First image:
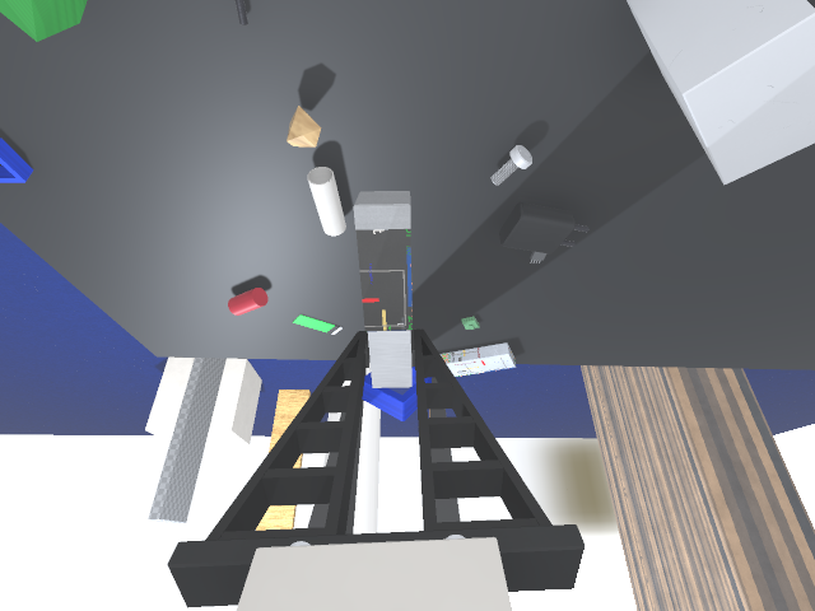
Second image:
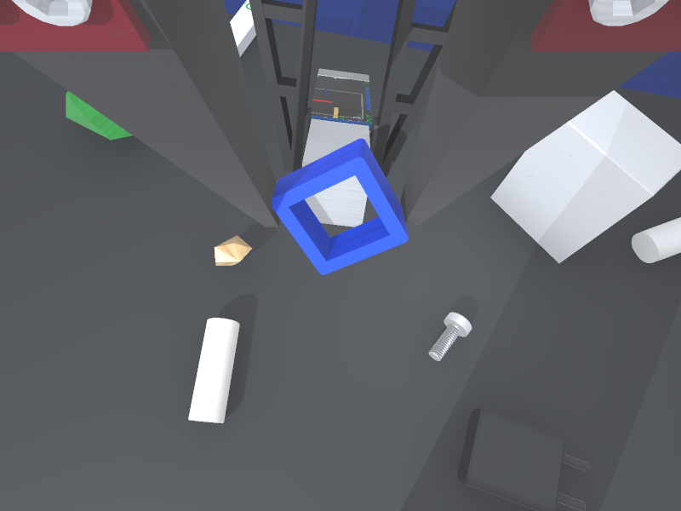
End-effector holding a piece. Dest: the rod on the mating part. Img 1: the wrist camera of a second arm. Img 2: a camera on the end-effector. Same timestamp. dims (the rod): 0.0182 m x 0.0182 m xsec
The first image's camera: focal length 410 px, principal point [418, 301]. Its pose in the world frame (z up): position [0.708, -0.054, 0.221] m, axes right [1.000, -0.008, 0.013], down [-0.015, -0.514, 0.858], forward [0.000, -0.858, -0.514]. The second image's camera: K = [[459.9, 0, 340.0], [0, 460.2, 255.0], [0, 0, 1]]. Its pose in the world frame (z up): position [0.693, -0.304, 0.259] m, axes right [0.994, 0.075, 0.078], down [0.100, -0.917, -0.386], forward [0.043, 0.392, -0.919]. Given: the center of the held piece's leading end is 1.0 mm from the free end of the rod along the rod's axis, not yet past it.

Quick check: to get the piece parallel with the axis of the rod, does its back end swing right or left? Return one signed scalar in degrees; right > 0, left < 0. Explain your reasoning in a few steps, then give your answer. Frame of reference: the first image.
Leading end at [398, 376]
10 mm back along its center line: [398, 392]
If it were straight, that would be at [399, 392]
The difference has a component of 0.9 px left
At about 2.04 px/mm, that's 0.9 / 2.04 = 0.4 mm
Its back end leans asin(0.4 / 10) = 2° that way, so its leading end points right
=> +2
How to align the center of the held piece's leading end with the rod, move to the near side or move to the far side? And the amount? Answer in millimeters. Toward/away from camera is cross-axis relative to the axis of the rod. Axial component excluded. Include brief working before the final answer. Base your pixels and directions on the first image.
The first image: leading end at [398, 376], rod at [392, 375]
The second image: leading end at [342, 199], rod at [333, 196]
Let g be the gap along the axis, d the offset away from the first image's camera, and s the offset to the right in the first image
s ≈ 2.6 mm
In the first image it looks 0.9 mm out along the axis: 0.78 g - 0.63 d + 0.01 s = 0.9
In the second image it looks 0.5 mm out along the axis: 0.49 g + 0.87 d + 0.09 s = 0.5
Solving: g = 0.9 mm, d = -0.2 mm
=> far side, 0.2 mm
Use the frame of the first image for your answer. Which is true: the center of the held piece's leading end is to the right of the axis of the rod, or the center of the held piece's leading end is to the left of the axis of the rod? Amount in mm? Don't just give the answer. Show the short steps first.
Leading end at [398, 376], rod at [392, 375]
Gap along the axis ≈ 1.0 mm
Pushed straight on, it lands at [398, 374]
Its miss has a component of 5.4 px right
Scale that way ≈ 2.09 px/mm
Offset = 5.4 / 2.09 = 2.6 mm
=> right, 2.6 mm
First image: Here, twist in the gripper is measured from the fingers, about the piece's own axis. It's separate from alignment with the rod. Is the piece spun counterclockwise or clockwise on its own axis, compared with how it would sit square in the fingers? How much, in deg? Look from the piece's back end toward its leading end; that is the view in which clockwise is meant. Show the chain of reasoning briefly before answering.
Across its leading end, its midline runs from [377, 366] to [421, 387]
Square in the fingers, that would run from [371, 374] to [425, 378]
So it's rolled about 29° counterclockwise
=> counterclockwise, 29°
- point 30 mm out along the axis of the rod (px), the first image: [395, 421]
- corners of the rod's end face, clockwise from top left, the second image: [302, 161], [371, 170], [361, 227], [298, 220]
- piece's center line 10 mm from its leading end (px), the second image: [340, 218]
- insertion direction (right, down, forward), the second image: [0.03, -0.60, 0.80]
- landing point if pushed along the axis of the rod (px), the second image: [342, 197]
